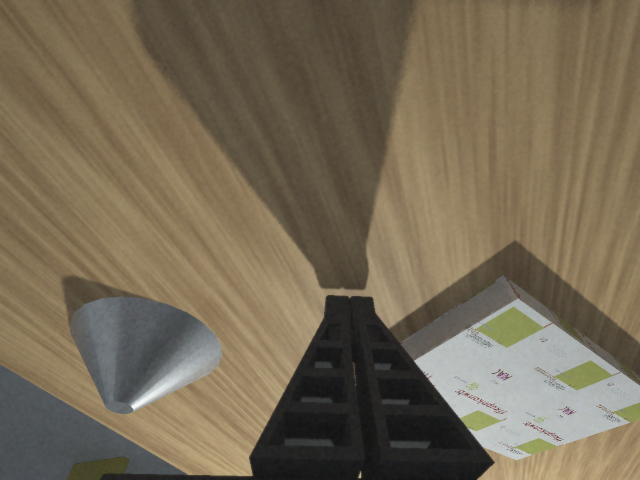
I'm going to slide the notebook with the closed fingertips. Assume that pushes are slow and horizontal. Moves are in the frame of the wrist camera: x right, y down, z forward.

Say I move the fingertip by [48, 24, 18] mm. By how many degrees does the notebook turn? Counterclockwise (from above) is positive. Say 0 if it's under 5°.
0

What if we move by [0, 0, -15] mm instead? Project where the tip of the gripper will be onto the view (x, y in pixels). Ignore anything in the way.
[350, 313]

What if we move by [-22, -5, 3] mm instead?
[296, 291]

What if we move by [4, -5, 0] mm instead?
[358, 294]
